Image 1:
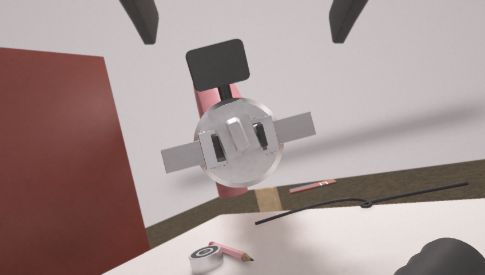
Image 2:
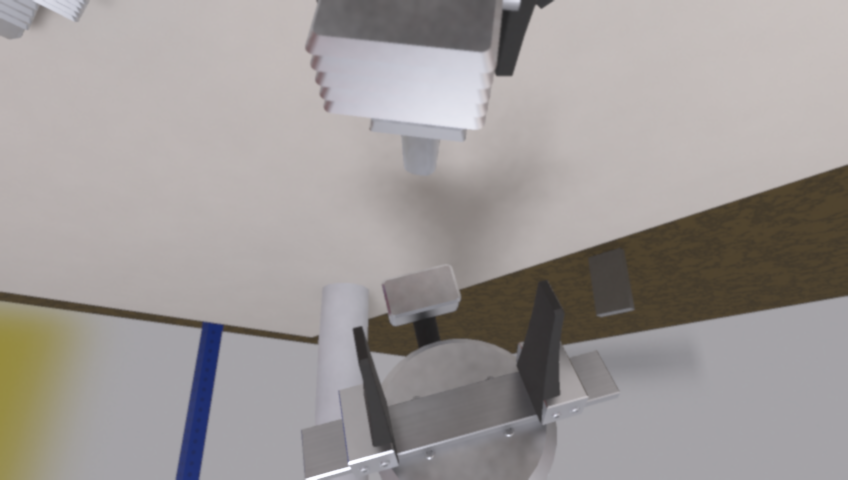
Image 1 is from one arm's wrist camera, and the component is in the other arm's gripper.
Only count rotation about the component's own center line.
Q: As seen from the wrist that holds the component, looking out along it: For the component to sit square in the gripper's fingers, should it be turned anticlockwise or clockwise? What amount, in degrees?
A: anticlockwise, 8°

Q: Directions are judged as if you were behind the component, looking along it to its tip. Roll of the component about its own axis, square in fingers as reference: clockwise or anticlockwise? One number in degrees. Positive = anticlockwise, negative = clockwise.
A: -8
